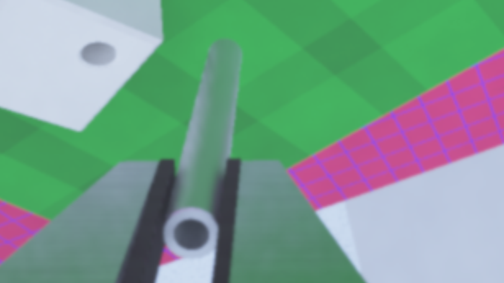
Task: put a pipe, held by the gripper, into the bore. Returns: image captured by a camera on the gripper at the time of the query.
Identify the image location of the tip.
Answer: (225, 54)
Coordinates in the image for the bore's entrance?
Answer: (98, 55)
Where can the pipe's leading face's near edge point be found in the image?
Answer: (226, 38)
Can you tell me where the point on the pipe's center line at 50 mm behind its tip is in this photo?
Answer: (209, 136)
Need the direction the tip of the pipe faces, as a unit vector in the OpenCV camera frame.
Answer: [-0.03, -0.31, 0.95]
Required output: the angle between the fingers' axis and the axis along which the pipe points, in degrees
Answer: 0.0°
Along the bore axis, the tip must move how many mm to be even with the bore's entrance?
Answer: 2.3 mm
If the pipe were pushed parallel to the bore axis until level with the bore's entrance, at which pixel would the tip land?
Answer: (224, 47)
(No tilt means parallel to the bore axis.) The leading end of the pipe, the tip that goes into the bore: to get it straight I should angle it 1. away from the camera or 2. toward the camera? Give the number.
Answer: 2
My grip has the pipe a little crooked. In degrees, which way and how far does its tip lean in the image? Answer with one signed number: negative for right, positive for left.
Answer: -8.6°
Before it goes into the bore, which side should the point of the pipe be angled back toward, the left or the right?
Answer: It should be angled back toward the left.
